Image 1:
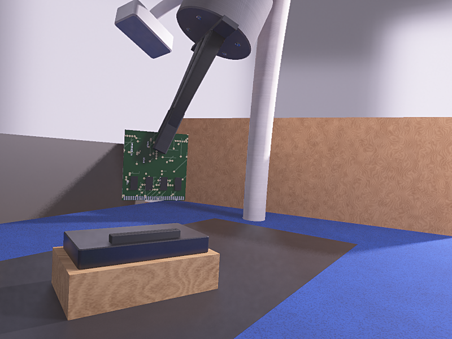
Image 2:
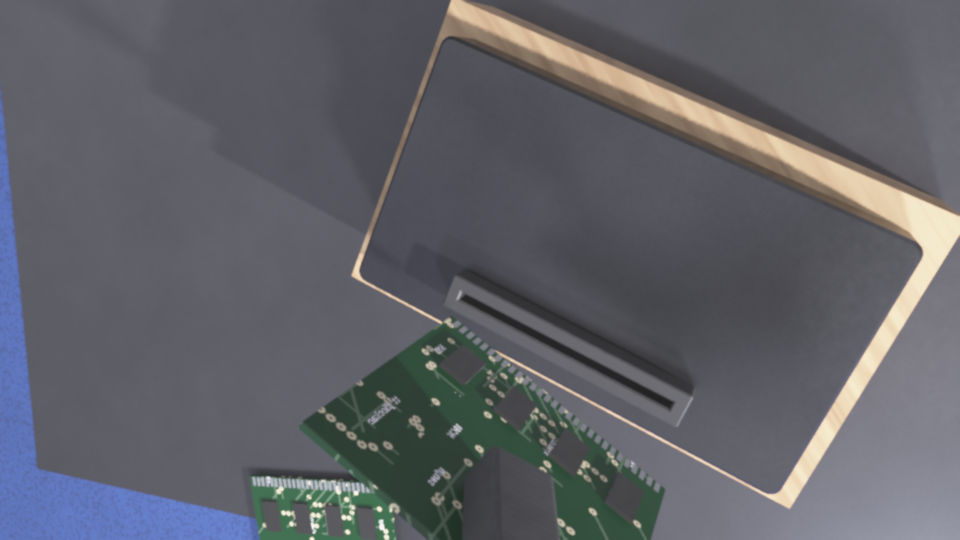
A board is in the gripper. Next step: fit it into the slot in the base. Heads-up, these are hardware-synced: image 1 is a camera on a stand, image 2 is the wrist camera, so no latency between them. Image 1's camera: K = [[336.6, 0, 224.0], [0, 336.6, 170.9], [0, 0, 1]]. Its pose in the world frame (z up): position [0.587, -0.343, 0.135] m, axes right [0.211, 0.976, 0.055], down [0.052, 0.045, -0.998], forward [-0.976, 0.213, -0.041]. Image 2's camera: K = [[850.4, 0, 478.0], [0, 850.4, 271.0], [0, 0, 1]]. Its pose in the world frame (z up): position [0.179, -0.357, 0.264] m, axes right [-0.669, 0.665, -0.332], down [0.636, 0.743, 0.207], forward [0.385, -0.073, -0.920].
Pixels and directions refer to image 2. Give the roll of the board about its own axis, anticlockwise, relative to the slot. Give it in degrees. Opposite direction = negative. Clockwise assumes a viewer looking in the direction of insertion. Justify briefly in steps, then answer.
Across its leading end, its midline runs from (453, 320) to (659, 488)
Matched to the slot, that would run from (441, 342) to (675, 467)
So it's rolled about 12° clockwise
Answer: -12

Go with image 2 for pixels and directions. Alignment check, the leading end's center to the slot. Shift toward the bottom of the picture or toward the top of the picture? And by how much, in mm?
2.7 mm up

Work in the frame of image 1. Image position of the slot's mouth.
(146, 231)

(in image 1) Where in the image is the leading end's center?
(154, 200)

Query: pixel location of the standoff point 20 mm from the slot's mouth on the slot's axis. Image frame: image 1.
(147, 210)

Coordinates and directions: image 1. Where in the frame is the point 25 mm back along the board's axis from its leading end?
(155, 174)

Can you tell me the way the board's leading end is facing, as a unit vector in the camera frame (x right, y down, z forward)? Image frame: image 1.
[-0.06, 1.00, 0.04]

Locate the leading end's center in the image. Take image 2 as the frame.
(554, 402)

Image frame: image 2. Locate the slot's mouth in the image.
(562, 349)

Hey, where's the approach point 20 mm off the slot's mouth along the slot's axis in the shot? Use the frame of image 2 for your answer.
(541, 374)

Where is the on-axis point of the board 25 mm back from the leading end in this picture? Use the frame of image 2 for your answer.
(522, 447)

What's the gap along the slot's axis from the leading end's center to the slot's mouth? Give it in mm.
30.0 mm

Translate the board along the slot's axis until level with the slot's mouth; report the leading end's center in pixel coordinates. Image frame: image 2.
(584, 361)

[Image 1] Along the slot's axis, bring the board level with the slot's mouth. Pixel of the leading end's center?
(152, 231)

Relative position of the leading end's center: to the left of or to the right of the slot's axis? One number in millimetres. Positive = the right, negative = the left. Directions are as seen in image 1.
5.9

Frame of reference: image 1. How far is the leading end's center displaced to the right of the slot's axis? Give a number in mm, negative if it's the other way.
5.9

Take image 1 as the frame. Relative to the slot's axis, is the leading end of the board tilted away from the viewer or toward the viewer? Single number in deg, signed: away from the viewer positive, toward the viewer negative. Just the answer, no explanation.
0
